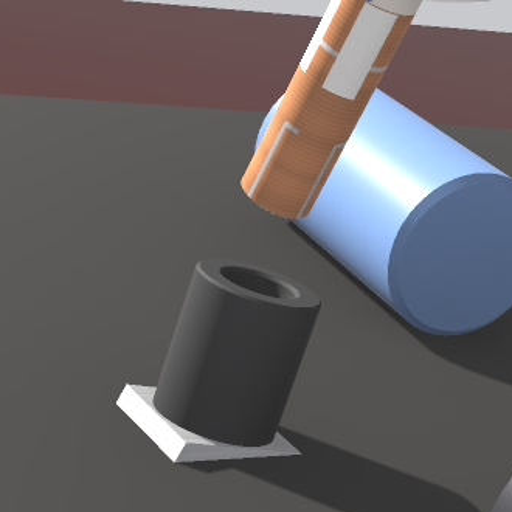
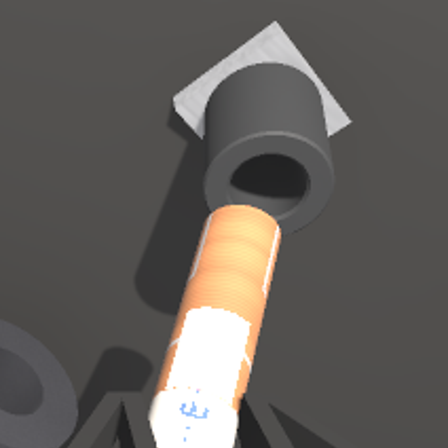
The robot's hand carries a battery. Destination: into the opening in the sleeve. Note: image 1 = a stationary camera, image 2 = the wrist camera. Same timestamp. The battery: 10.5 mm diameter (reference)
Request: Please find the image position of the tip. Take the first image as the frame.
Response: (274, 198)

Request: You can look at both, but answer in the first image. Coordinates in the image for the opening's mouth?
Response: (259, 282)

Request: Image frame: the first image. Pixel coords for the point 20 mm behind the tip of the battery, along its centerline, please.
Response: (339, 72)

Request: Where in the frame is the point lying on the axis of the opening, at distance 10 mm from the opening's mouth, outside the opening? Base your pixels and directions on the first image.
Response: (282, 216)

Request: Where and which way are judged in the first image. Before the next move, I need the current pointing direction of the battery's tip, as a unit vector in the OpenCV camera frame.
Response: [-0.36, 0.72, 0.60]

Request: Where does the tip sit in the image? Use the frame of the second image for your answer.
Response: (242, 231)

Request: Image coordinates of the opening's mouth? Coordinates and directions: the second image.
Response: (267, 188)

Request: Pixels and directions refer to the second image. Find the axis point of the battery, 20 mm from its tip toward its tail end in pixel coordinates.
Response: (213, 341)

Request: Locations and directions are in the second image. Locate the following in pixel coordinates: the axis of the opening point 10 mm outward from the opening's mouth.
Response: (270, 228)

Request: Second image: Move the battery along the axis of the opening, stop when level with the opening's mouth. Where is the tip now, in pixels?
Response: (240, 180)

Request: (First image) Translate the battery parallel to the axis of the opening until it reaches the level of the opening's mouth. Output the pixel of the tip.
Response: (245, 284)

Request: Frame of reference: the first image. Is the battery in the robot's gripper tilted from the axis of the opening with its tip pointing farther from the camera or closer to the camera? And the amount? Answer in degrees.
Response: 11.6° farther

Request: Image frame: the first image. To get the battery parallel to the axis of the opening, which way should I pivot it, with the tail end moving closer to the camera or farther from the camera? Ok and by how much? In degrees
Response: 11.6° farther

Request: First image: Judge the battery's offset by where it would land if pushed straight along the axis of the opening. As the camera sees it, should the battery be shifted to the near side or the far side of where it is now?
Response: the far side

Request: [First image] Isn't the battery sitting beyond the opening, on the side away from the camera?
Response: No

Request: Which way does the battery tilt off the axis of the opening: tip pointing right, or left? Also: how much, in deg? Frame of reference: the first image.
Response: 8.3° left
